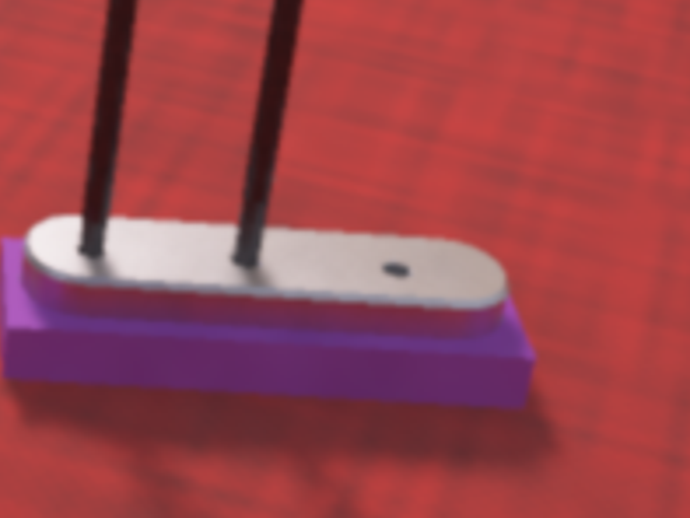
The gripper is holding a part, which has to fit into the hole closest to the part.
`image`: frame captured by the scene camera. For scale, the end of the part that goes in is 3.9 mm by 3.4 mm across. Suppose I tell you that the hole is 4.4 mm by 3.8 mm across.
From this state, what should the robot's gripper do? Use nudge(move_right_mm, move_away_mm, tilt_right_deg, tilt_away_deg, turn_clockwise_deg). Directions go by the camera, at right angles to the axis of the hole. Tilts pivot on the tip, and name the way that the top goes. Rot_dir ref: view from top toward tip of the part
nudge(-0.1, 0.0, 0, 0, 0)
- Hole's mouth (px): [244, 260]
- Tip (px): [245, 259]
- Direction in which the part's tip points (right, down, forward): [-0.09, 0.88, 0.47]
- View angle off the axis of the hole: 60°
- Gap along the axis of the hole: 0.0002 m
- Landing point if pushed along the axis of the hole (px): [245, 260]
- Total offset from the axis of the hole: 0.0001 m
